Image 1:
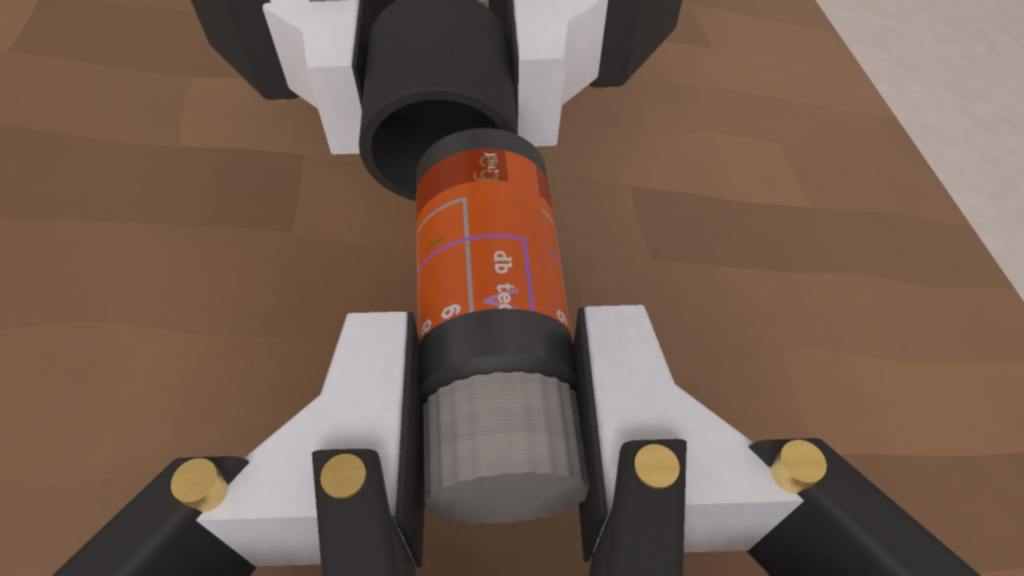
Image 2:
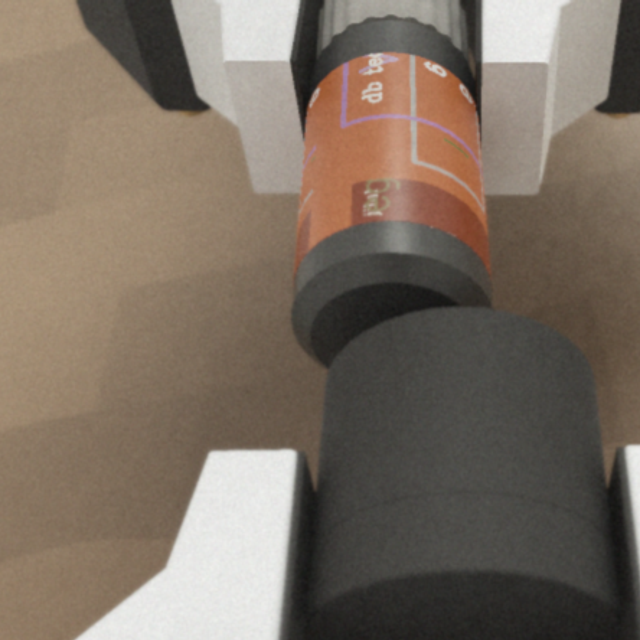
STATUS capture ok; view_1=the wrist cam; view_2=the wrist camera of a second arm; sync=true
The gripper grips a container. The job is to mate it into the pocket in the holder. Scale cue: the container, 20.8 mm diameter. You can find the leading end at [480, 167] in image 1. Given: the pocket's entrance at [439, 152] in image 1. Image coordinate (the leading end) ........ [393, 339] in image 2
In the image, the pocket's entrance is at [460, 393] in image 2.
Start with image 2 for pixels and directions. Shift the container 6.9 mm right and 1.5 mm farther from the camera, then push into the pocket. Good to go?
Yes. It's already straight, so go ahead.
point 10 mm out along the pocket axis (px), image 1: [439, 197]
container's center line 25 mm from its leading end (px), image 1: [491, 296]
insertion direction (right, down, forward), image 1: [-0.05, -0.83, 0.56]
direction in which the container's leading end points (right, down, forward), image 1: [-0.08, -0.83, 0.55]
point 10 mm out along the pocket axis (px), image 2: [459, 317]
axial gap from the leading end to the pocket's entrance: 5.6 mm
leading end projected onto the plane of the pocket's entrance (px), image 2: [391, 383]
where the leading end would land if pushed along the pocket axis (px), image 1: [479, 143]
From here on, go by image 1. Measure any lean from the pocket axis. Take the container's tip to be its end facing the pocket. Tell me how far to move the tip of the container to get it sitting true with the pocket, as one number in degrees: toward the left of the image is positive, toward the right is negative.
-2°
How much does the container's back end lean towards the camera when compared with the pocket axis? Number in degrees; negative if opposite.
-1
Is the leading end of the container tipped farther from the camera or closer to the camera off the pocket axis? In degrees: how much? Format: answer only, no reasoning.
1 deg closer
